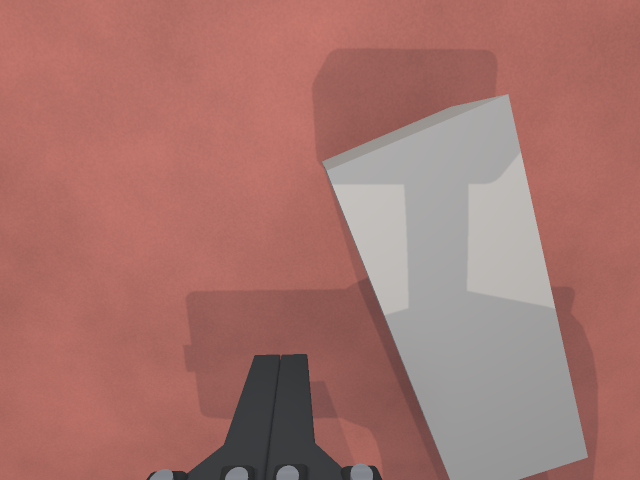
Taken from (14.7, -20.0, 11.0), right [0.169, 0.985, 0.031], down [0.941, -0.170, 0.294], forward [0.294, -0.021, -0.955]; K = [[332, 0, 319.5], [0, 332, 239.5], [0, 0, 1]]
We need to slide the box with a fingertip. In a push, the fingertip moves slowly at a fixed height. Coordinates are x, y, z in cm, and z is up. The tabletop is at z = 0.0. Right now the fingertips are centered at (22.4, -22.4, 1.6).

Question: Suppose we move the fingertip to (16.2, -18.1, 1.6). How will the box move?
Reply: It slides, and turns clockwise by about 20° (seen from above).

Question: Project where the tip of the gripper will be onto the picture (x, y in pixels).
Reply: (384, 182)

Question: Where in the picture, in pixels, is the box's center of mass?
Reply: (454, 309)
